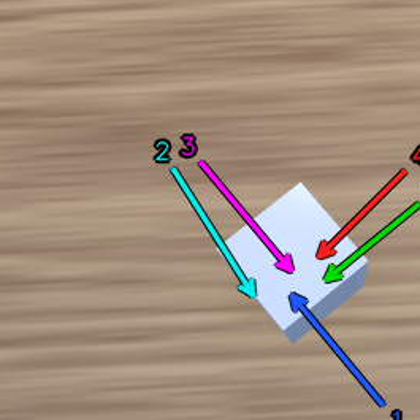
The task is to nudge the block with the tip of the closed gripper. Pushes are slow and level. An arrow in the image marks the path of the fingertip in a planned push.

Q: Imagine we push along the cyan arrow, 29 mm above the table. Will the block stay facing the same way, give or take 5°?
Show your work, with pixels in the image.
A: The push goes from (173, 169) to (252, 294).
In the image, it goes mostly down.
The center of mass is at (296, 269). Projected to the push's height, it's at (295, 264).
The push's line passes left of the center of mass.
Pushing down, left of the center of mass, turns it counterclockwise.
Answer: No
